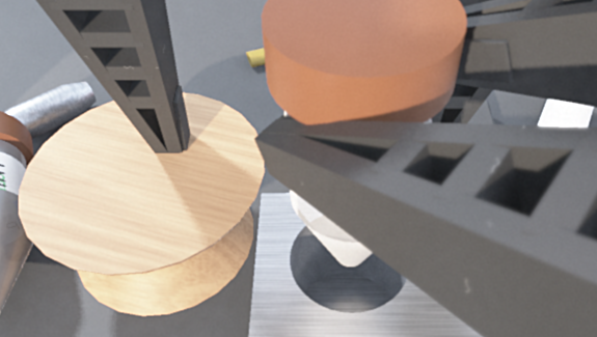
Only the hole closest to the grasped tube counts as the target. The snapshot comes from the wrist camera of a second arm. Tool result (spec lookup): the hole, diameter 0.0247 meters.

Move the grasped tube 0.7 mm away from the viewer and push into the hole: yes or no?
No. That move goes the wrong way. Shift the grasped tube 0.7 mm toward the viewer. Then guide it straight in.
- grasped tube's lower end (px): (350, 254)
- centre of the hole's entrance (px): (349, 258)
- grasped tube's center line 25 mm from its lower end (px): (354, 174)
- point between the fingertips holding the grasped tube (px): (334, 92)
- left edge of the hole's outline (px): (290, 254)
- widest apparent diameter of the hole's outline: 120 px
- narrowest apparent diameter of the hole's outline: 101 px
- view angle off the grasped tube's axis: 34°

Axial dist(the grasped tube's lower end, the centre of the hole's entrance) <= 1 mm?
yes
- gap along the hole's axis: 0.2 mm
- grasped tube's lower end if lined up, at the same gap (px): (349, 257)
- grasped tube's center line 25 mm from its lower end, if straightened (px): (354, 174)
